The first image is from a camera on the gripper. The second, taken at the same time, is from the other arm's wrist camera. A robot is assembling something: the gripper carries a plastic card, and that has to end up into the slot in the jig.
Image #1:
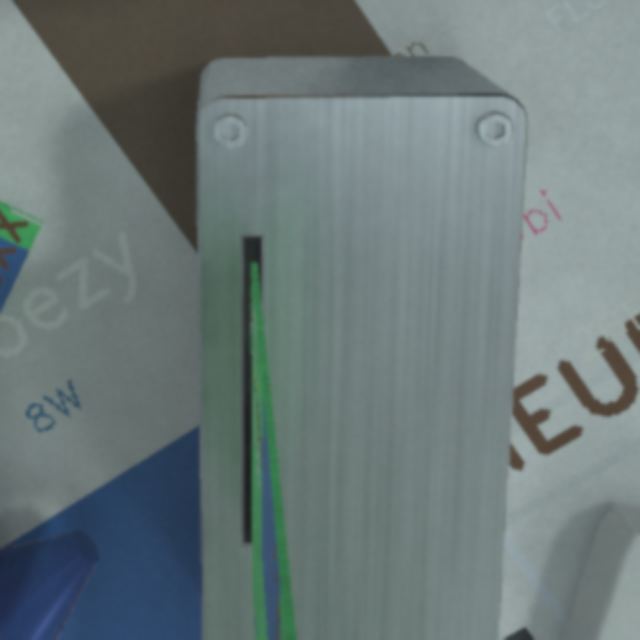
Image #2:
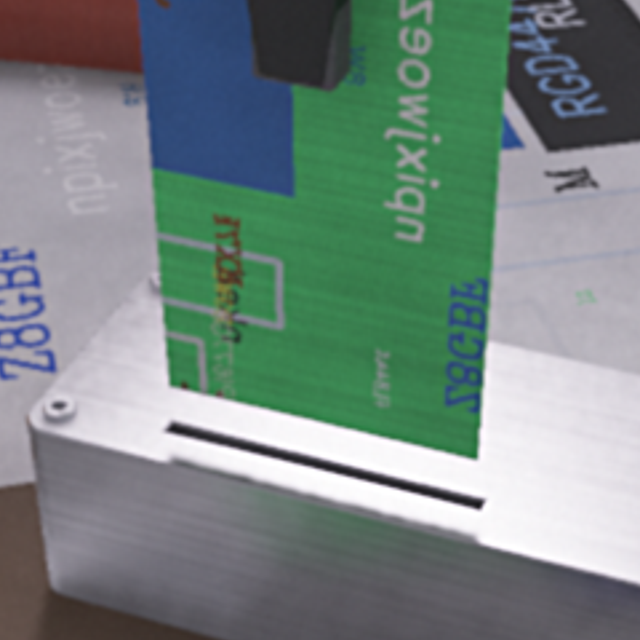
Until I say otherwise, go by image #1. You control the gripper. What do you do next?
It's lined up and straight, so push it straight in.
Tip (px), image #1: (254,421)
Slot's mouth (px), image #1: (252,396)
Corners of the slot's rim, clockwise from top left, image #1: (242,238), (261,238), (261,544), (243,544)
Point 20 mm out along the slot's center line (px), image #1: (256,458)
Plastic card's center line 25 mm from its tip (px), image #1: (260,509)
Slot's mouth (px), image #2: (321,464)
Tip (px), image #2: (320,423)
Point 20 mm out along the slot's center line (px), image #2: (320,366)
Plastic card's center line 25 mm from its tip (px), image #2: (319,294)
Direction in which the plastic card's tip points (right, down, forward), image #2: [-0.02, 0.77, 0.64]
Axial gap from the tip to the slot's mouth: 9 mm
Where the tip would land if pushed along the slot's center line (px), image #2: (320,464)
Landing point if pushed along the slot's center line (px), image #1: (252,396)
